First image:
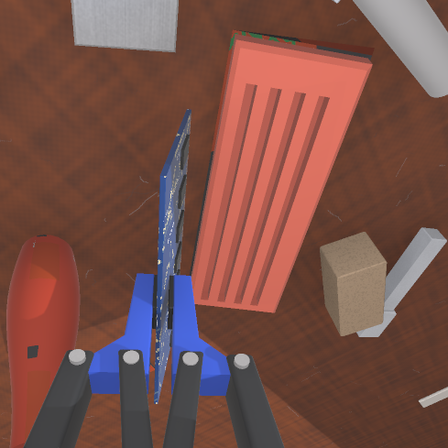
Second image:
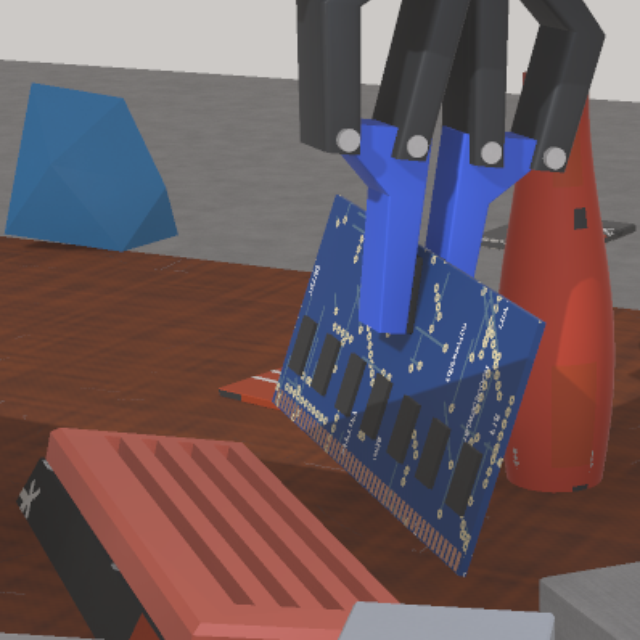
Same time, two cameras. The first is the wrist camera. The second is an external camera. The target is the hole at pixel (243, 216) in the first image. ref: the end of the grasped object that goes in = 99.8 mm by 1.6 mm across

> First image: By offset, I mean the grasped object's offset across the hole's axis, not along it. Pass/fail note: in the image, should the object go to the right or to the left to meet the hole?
To the right

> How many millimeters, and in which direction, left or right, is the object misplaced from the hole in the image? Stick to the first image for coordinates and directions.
26.0 mm, left

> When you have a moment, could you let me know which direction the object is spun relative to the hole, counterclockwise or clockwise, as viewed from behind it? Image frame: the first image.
Counterclockwise

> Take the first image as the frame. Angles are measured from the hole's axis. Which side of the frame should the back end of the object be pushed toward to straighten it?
Right

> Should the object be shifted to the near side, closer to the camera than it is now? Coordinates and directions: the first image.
Yes

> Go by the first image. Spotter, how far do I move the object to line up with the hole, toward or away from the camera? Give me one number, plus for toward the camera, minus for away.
+3.7 mm

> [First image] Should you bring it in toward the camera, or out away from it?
In toward the camera

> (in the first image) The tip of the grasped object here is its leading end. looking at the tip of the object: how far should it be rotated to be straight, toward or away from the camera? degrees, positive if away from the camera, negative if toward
-4°

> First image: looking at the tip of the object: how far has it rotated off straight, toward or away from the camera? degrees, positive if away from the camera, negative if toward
+4°
